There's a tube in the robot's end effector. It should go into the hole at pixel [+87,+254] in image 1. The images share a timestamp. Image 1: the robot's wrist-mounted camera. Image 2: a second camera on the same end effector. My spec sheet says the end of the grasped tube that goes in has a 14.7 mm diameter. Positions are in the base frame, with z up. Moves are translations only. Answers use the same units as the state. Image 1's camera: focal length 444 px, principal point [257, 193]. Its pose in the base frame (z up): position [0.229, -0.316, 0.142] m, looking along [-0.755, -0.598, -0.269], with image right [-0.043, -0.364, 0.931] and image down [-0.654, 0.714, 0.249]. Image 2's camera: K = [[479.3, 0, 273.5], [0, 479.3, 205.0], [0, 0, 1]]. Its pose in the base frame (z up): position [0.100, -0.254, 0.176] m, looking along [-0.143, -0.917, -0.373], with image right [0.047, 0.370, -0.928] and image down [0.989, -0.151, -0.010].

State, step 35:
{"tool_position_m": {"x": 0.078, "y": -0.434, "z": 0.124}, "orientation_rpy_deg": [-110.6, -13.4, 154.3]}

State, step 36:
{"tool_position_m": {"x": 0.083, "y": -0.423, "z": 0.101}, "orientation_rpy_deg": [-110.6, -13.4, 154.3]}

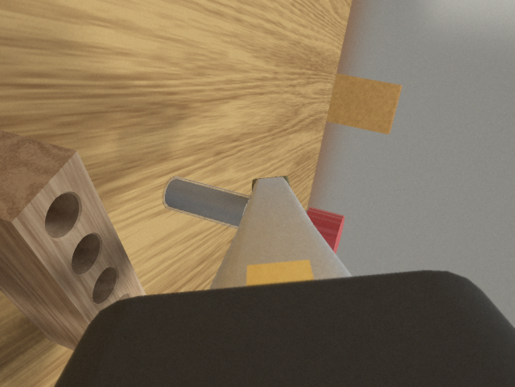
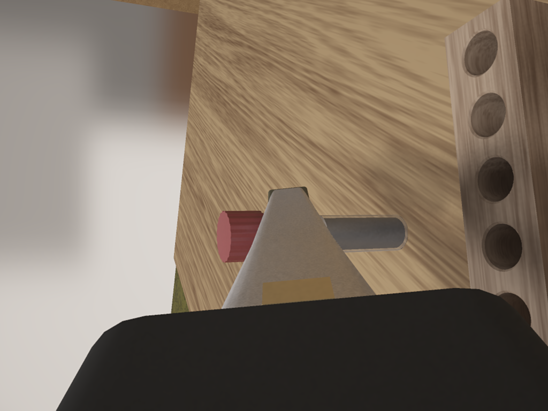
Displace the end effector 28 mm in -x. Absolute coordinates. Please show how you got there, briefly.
Now at {"x": 0.083, "y": -0.423, "z": 0.101}
Move by {"x": -0.028, "y": 0.000, "z": 0.000}
x: 0.083 - 0.028 = 0.055
y: -0.423 + 0.000 = -0.423
z: 0.101 + 0.000 = 0.101
Answer: {"x": 0.055, "y": -0.423, "z": 0.101}
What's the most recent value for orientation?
[-110.6, -13.4, 154.3]
